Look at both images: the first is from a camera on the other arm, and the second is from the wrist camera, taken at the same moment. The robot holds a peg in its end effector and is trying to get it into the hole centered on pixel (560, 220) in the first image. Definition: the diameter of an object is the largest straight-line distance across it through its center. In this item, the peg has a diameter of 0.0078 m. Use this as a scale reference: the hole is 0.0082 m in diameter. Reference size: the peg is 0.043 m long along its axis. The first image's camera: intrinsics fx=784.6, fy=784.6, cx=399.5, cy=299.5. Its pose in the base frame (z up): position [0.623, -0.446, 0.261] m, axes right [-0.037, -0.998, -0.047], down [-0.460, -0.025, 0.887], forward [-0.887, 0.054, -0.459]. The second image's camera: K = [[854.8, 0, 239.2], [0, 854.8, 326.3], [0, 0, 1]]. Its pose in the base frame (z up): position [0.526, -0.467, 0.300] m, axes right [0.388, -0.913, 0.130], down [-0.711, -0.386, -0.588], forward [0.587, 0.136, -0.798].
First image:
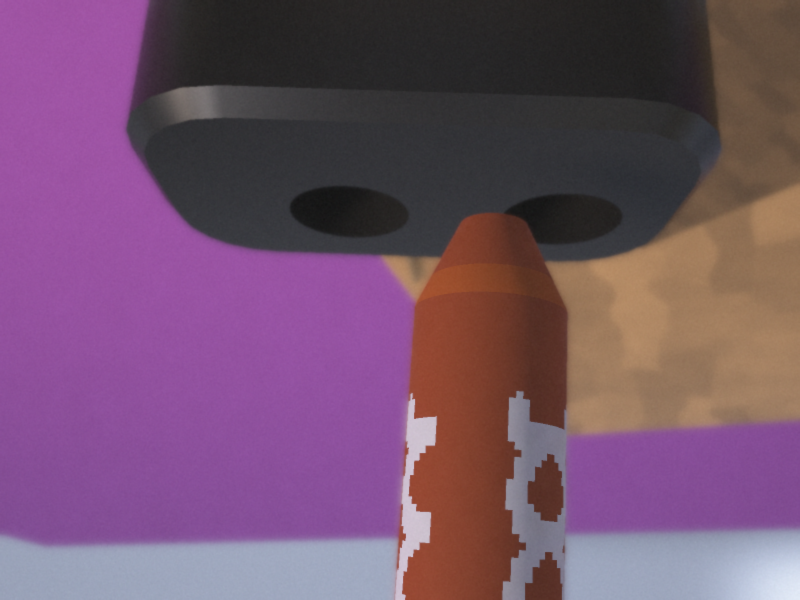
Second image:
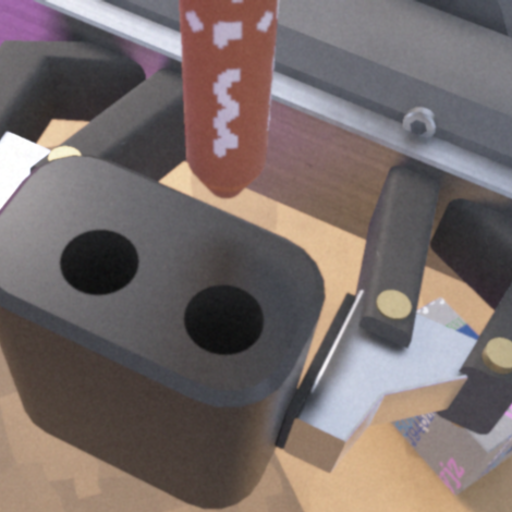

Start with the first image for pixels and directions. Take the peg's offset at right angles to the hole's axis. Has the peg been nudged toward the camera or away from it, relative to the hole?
Toward it

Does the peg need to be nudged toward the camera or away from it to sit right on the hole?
Away from it

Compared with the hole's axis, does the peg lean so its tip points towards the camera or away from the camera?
Towards

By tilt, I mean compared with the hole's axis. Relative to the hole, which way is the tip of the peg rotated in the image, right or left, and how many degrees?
Right, 2 degrees

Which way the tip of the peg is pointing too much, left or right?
It points too much to the right.
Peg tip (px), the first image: [493, 226]
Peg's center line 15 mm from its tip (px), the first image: [481, 520]
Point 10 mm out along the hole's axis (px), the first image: [564, 362]
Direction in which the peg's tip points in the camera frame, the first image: [0.07, -0.96, 0.28]
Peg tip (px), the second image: [225, 184]
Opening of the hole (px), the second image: [224, 319]
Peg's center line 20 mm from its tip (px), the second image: [228, 37]
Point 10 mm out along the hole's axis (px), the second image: [230, 266]
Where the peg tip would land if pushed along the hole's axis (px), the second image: [222, 217]
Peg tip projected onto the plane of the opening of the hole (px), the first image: [494, 131]

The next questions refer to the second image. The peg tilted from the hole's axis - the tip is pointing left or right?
Right
